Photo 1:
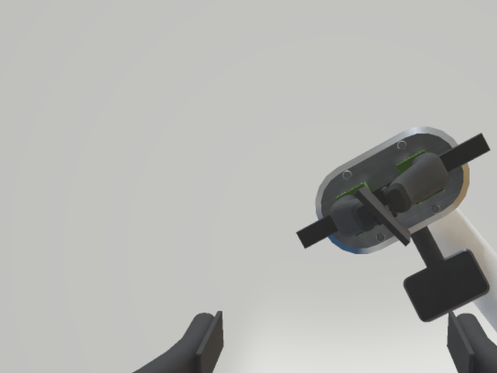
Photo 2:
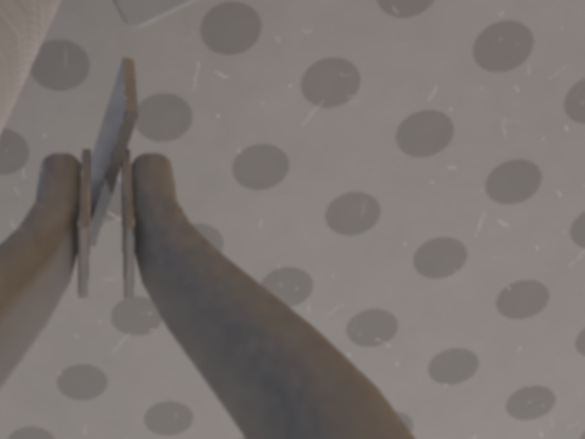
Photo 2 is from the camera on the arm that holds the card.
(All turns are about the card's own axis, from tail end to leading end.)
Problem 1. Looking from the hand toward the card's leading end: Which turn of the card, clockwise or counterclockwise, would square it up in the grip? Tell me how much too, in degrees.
counterclockwise, 17°

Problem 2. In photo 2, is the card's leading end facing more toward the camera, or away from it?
away

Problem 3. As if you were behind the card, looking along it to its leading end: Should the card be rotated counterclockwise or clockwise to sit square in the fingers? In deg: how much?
counterclockwise, 17°
